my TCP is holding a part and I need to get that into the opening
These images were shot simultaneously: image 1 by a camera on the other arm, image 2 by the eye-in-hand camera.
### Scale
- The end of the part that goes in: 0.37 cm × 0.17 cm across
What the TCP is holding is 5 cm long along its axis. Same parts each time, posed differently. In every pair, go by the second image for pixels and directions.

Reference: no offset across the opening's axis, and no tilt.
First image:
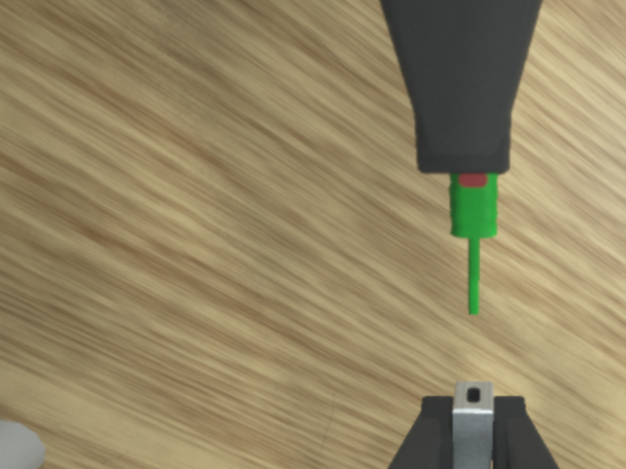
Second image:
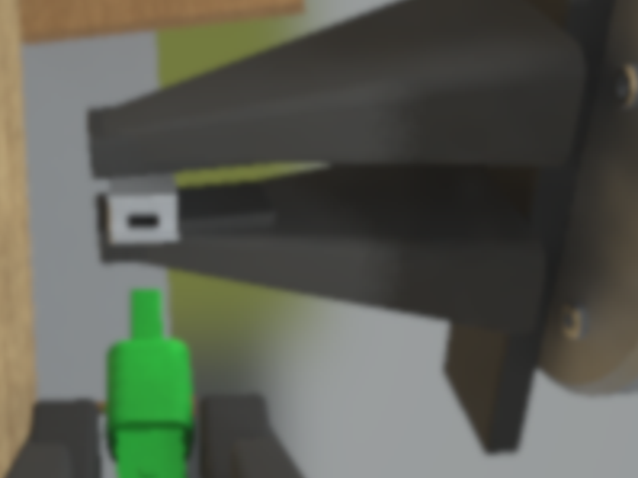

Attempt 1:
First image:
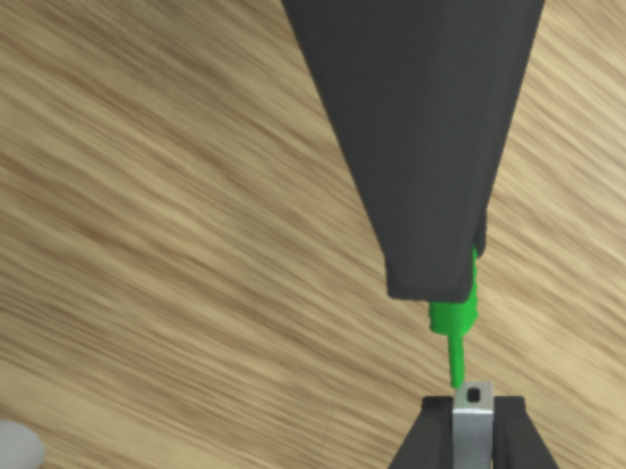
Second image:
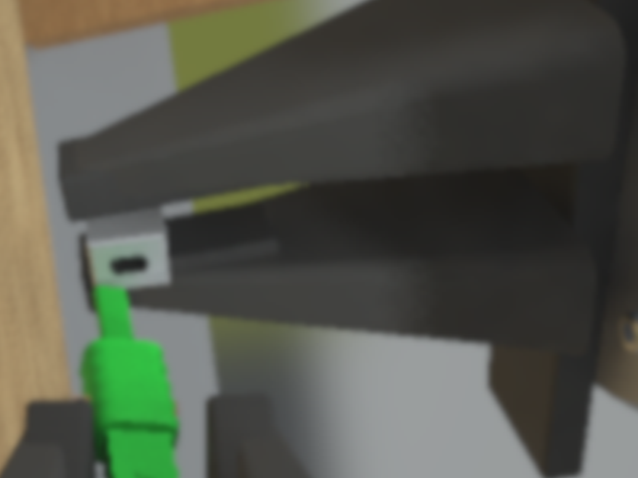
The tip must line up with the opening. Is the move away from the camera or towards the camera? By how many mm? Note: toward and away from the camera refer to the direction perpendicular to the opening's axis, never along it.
towards, 3 mm

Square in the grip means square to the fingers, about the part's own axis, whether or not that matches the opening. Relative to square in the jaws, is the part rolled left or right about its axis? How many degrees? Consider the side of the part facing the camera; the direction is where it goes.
right, 13°

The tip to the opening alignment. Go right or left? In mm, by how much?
right, 2 mm
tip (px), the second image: (109, 291)

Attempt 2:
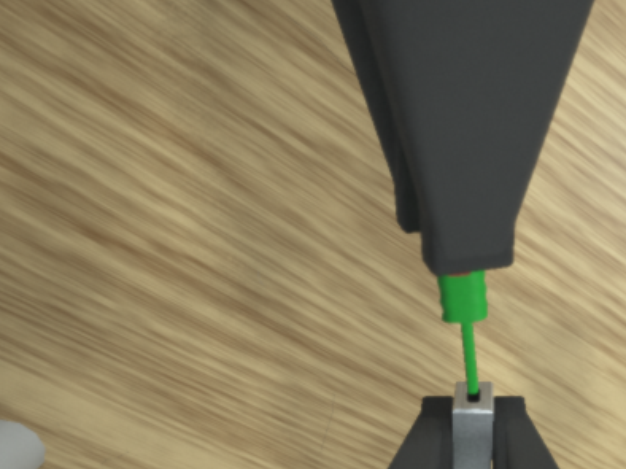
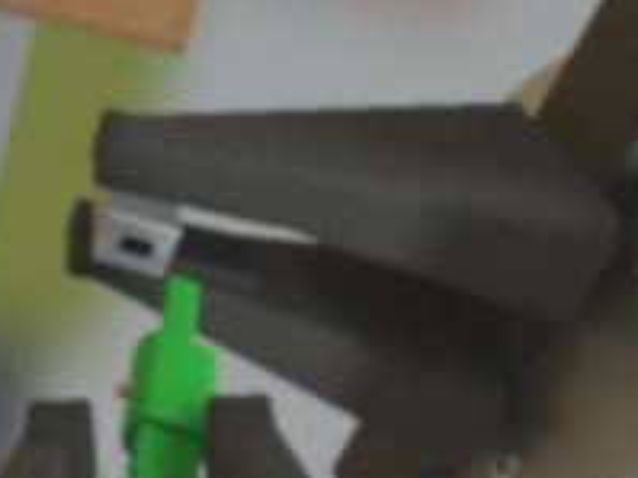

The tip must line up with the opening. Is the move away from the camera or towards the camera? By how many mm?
towards, 2 mm

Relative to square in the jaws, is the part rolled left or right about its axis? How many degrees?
right, 21°

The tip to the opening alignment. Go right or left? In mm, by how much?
left, 5 mm
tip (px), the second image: (182, 284)

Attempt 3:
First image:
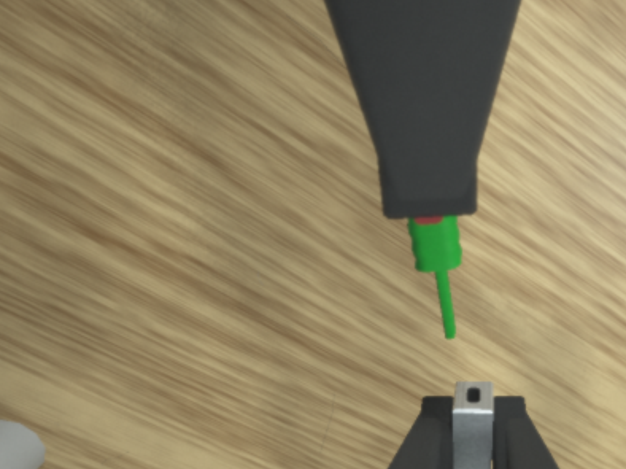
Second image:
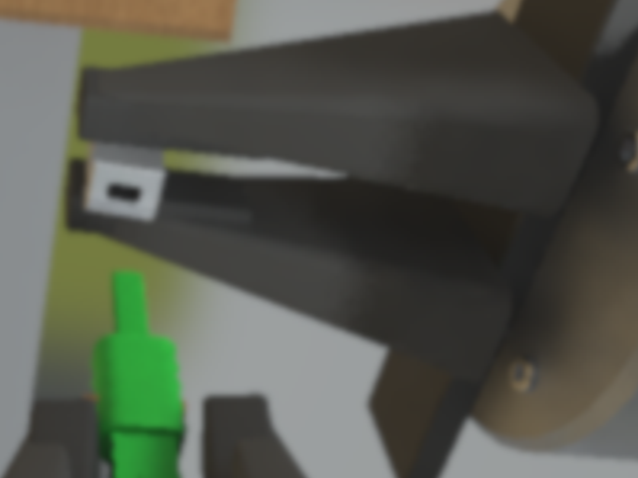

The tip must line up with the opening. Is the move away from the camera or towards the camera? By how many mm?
towards, 4 mm

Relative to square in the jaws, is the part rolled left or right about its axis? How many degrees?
right, 11°

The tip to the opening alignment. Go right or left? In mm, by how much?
0 mm
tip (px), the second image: (126, 276)

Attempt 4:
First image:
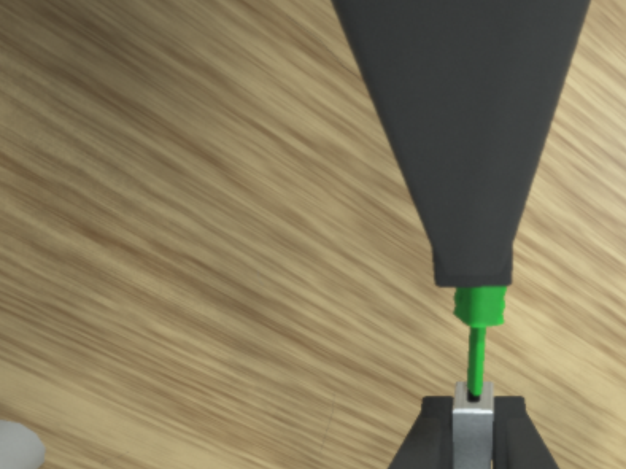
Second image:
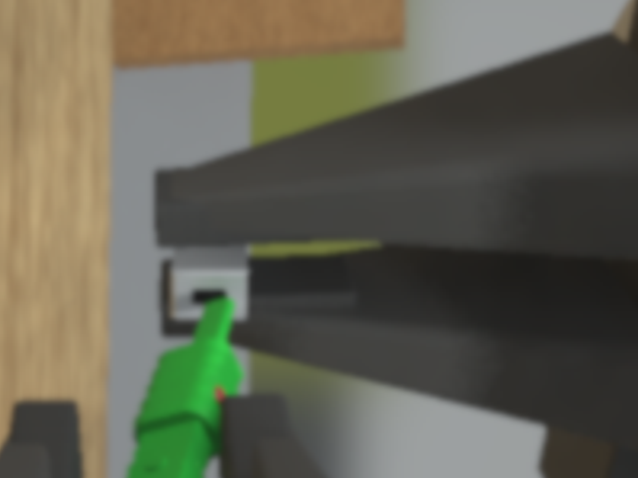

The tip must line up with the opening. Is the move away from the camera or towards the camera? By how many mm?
0 mm

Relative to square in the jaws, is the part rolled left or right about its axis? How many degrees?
left, 26°

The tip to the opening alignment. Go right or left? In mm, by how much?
left, 1 mm
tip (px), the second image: (220, 305)
